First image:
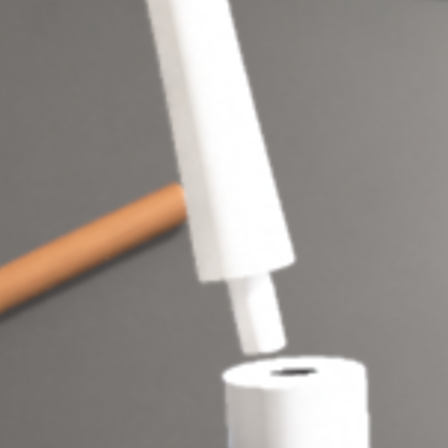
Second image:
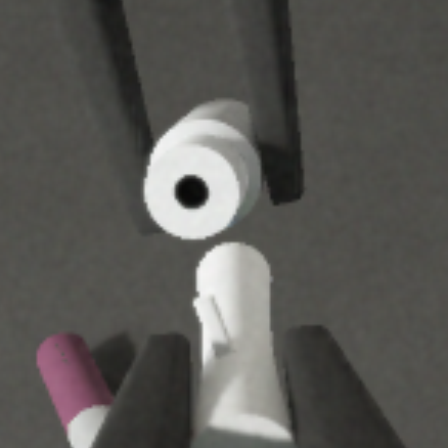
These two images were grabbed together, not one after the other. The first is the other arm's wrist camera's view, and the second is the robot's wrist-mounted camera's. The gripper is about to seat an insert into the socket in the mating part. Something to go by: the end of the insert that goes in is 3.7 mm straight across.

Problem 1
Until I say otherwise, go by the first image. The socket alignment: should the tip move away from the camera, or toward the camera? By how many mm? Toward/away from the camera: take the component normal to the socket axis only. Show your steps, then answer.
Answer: The first image: tip at (263, 348), socket at (294, 371)
The second image: tip at (233, 264), socket at (191, 192)
Let g be the gap along the axis, d the offset away from the first image's camera, and s the offset to the right in the first image
s ≈ -2.5 mm
In the first image it looks 2.2 mm out along the axis: 0.98 g + 0.19 d = 2.2
In the second image it looks 9.5 mm across the axis (right is positive): 0.82 d - 0.58 s = 9.5
Solving: g = 0.3 mm, d = 9.8 mm
Answer: 9.8 mm toward
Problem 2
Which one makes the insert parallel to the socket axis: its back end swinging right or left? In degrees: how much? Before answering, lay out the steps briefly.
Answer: Tip at (263, 348)
30 mm back along its center line: (190, 18)
If it were straight, that would be at (244, 10)
The difference has a component of 54.7 px left
At about 11.4 px/mm, that's 54.7 / 11.4 = 4.8 mm
Its back end leans asin(4.8 / 30) = 9° that way, so its tip points right
Answer: 9° right
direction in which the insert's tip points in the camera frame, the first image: [0.21, 0.96, 0.20]
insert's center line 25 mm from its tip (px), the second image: (236, 319)
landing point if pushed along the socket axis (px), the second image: (233, 264)
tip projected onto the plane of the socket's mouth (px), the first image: (263, 353)
